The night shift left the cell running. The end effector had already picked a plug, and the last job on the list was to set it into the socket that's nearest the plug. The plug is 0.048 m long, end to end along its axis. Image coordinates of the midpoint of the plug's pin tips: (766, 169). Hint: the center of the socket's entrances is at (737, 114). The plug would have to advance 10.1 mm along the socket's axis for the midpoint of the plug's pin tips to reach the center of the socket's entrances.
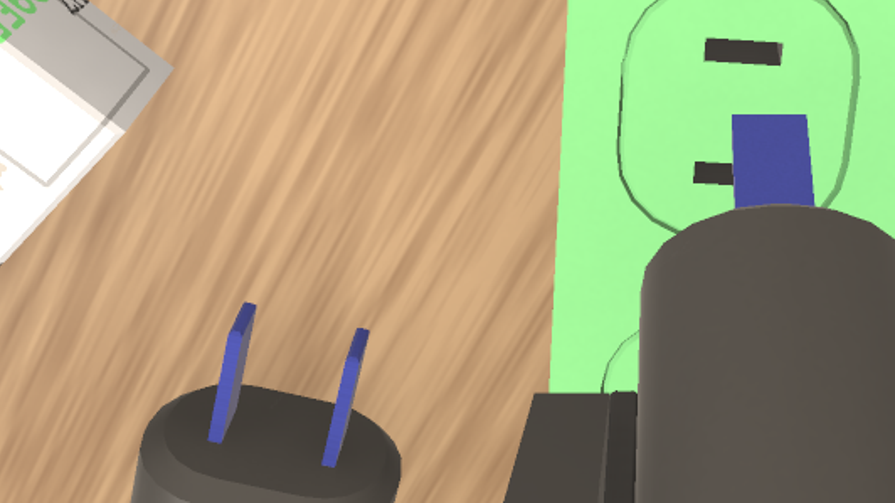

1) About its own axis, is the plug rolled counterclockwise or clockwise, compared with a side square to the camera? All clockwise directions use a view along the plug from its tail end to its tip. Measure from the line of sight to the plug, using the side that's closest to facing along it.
Clockwise

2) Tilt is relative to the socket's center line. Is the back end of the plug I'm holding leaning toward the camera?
No.

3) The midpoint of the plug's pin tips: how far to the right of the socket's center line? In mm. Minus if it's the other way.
2.1

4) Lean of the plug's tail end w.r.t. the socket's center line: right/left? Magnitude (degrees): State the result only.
2.4° left

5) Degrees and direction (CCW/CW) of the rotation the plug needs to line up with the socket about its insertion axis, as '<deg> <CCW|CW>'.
4.8 CW

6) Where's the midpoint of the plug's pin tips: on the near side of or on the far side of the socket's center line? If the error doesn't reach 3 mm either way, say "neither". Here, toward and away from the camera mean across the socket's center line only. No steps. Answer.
neither

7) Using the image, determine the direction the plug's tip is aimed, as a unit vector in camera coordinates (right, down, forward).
[-0.01, -0.67, 0.74]

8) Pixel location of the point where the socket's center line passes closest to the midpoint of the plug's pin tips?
(741, 164)

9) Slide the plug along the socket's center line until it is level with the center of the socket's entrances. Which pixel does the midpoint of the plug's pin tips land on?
(760, 119)
